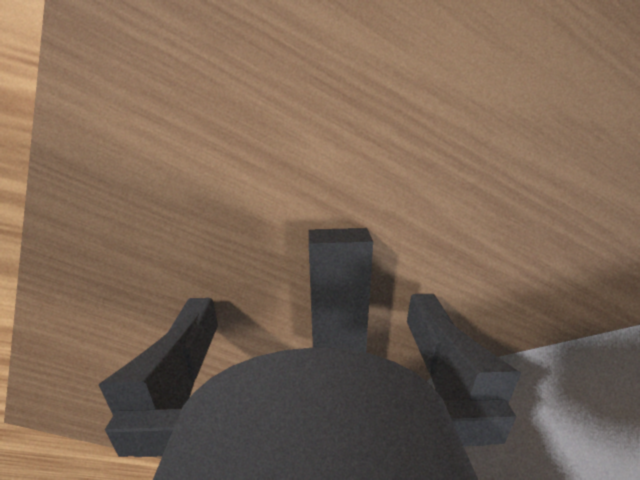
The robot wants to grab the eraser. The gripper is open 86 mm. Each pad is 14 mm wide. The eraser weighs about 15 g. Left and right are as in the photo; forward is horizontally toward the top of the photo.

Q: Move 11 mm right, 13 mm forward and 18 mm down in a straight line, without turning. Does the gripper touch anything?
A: Yes.
